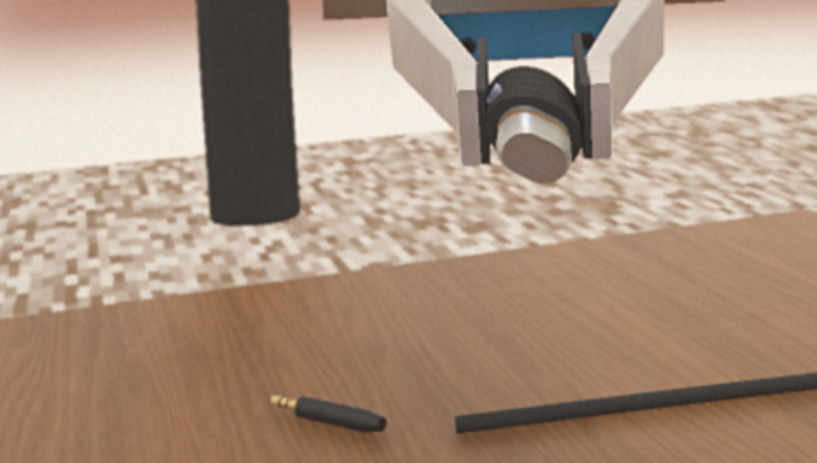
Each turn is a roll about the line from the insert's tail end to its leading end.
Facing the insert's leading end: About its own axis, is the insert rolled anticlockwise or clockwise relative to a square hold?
Clockwise

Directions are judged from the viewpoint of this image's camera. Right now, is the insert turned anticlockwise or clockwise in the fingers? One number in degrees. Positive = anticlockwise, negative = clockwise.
-31
